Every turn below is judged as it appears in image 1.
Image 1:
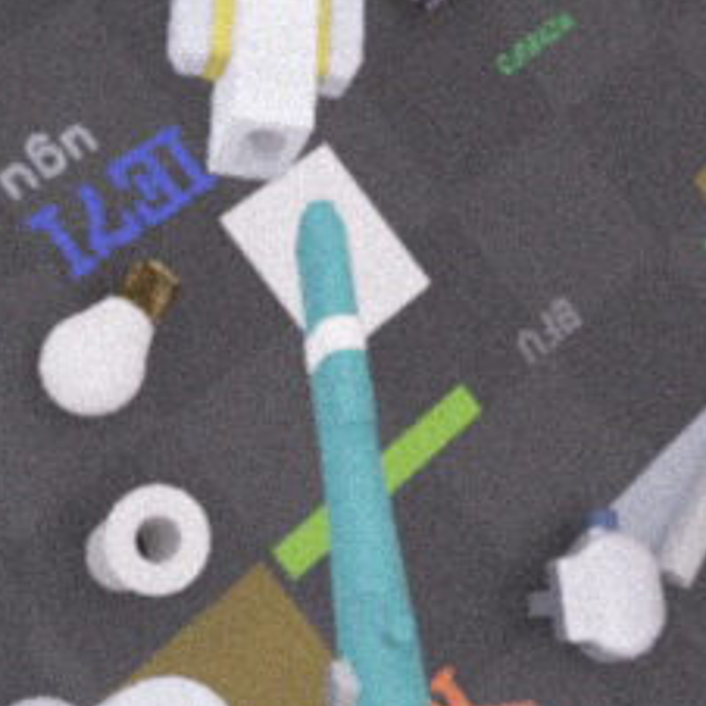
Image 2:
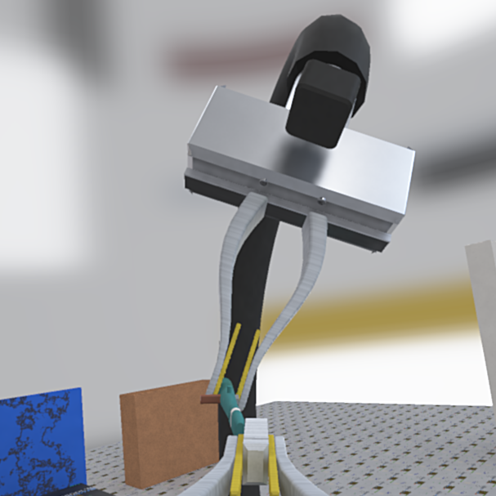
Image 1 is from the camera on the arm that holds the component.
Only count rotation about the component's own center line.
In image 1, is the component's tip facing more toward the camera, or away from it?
away
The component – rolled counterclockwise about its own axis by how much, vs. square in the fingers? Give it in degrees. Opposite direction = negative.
-17
